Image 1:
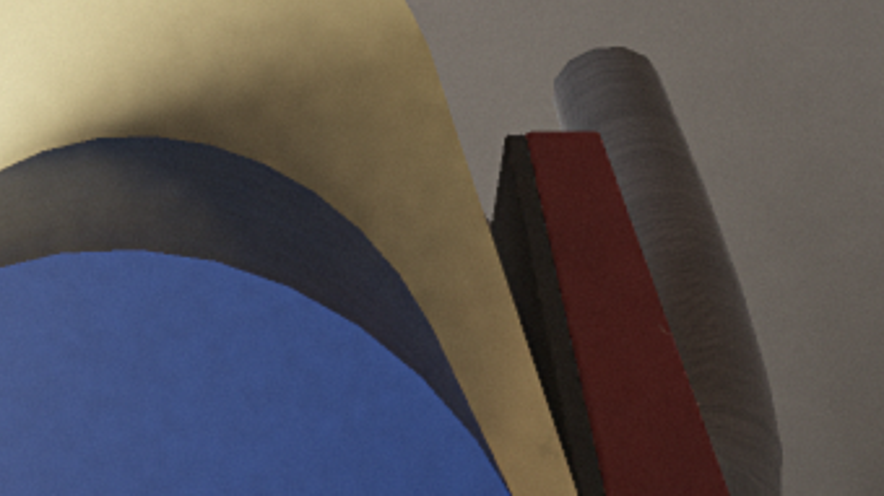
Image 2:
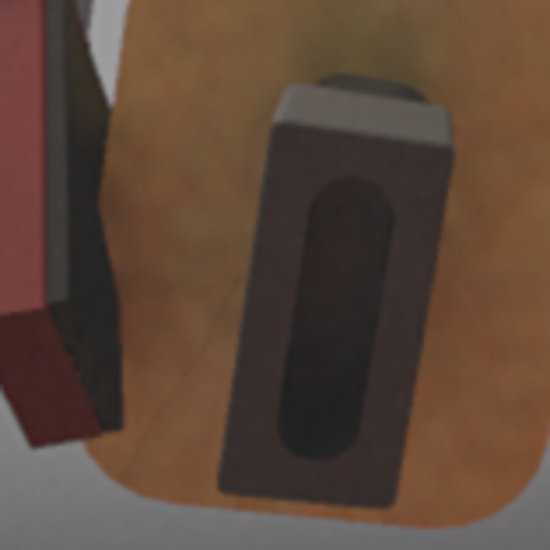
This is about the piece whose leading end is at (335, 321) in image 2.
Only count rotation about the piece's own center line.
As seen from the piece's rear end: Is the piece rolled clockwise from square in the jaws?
No
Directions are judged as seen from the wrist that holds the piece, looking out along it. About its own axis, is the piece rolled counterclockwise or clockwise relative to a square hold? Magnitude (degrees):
Counterclockwise, 18.2 degrees
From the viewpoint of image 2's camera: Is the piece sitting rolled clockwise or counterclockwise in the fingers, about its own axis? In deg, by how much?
Clockwise, 18.2 degrees
